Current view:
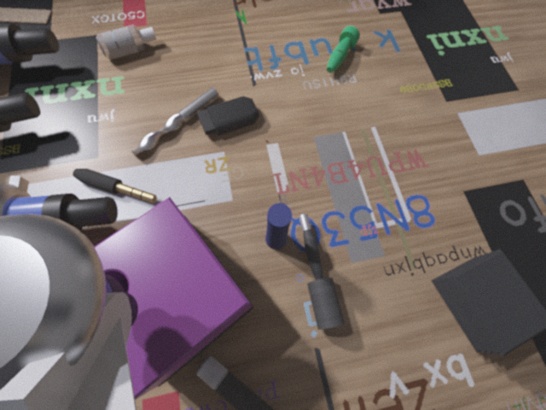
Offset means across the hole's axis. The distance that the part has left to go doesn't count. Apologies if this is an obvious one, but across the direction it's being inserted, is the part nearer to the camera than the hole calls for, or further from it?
nearer

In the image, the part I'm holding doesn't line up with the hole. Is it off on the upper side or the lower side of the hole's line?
lower

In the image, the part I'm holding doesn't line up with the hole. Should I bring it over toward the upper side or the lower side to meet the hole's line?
upper
